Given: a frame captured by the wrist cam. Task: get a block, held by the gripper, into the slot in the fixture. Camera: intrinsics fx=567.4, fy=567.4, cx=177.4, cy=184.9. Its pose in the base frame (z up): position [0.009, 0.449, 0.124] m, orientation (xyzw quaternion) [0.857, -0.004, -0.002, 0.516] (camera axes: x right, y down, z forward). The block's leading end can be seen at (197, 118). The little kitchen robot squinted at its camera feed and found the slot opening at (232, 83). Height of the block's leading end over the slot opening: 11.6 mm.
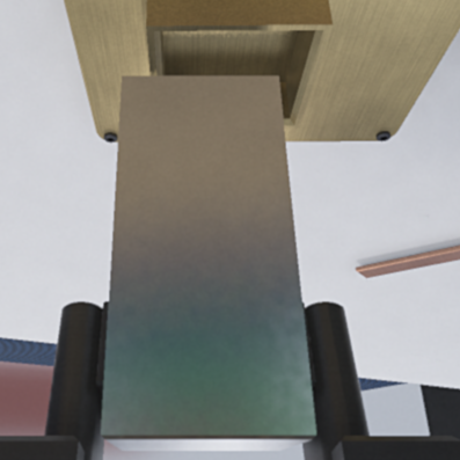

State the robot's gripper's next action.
Move the block 8.9 mm right and 2.0 mm to the far side. Then push it straight in.
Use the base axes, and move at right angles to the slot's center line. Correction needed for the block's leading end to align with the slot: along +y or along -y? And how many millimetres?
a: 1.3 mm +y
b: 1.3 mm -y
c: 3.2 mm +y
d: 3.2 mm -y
b
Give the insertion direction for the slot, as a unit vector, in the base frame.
[0.00, 0.00, -1.00]
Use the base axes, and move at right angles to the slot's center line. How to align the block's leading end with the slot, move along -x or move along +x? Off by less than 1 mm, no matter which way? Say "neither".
+x
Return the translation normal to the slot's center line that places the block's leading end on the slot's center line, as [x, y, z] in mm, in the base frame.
[9.1, -1.3, 0.0]
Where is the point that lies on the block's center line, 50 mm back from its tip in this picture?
(201, 321)
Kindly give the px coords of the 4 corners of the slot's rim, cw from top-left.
(160, 35), (316, 34), (290, 122), (164, 123)
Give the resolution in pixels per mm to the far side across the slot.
2.4
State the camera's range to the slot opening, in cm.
14.8 cm
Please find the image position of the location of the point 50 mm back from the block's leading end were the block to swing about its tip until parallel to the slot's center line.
(201, 321)
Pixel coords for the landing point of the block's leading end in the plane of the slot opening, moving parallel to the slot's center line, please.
(197, 80)
